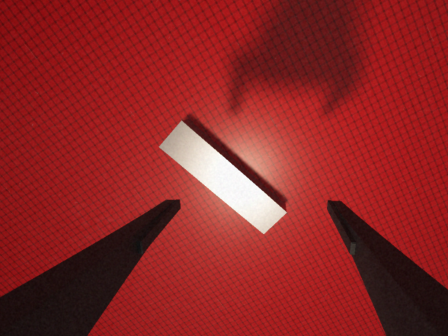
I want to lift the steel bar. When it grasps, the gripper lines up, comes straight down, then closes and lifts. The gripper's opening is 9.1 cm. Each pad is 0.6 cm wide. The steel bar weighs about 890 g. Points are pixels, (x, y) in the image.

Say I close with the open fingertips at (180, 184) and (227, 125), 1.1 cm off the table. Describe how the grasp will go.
It swings in the fingers, since they grip too far from its center of mass.
